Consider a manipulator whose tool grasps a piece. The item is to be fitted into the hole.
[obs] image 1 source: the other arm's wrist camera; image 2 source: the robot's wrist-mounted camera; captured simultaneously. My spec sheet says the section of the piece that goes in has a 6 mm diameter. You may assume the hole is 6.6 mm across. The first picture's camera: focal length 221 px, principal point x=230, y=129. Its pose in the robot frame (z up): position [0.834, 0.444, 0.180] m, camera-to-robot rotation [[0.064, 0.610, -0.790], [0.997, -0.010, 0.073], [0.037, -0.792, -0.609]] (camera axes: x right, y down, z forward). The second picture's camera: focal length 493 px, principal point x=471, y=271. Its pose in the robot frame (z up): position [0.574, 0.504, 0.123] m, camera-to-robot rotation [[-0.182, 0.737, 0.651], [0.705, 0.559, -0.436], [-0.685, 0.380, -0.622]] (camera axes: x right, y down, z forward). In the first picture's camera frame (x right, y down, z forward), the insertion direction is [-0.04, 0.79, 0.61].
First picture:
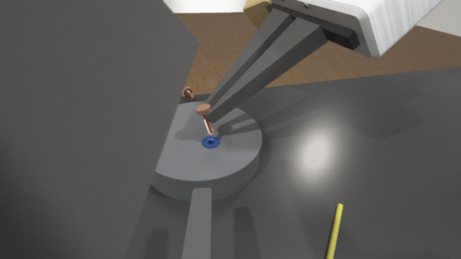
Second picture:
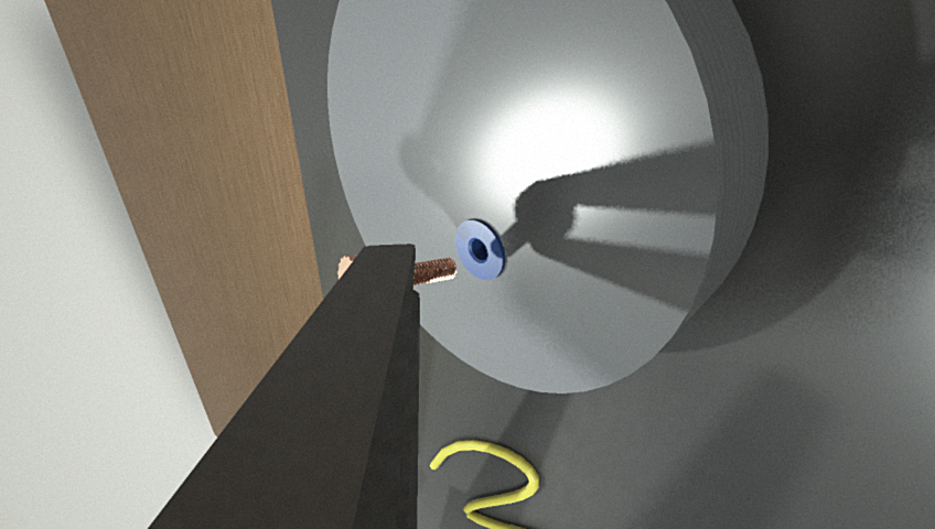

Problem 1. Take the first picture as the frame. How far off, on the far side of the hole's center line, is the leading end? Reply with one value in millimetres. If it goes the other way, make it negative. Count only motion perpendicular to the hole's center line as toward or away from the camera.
0
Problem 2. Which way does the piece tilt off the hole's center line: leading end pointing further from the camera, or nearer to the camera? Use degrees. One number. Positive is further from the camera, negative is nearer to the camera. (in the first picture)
-7
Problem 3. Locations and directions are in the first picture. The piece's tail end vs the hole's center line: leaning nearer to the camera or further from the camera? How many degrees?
further, 7°
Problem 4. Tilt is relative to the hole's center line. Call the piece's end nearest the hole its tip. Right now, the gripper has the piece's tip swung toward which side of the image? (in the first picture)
Right
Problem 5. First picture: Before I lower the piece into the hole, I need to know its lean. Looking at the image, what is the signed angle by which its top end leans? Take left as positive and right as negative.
14°
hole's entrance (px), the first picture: x=210, y=141
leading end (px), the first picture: x=211, y=133
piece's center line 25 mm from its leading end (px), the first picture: x=204, y=111
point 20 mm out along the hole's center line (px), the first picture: x=210, y=125
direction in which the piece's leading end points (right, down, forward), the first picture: [0.21, 0.83, 0.52]
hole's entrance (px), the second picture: x=477, y=250
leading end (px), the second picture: x=450, y=267
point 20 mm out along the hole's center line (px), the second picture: x=426, y=277
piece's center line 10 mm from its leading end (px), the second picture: x=418, y=273
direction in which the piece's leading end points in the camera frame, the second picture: [0.81, -0.15, 0.56]
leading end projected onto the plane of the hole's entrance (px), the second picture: x=479, y=253
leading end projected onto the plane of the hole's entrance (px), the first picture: x=211, y=141
